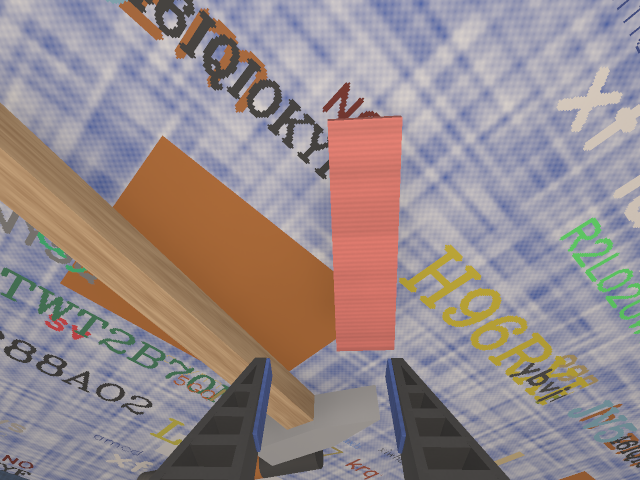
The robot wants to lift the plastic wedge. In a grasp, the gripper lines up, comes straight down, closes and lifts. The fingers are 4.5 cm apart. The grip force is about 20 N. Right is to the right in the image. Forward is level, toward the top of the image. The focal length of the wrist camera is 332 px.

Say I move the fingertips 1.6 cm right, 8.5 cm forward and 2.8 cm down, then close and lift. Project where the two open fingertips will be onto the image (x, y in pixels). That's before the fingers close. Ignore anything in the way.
[310, 129] and [448, 127]

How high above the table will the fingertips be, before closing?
0.7 cm

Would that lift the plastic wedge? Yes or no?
No
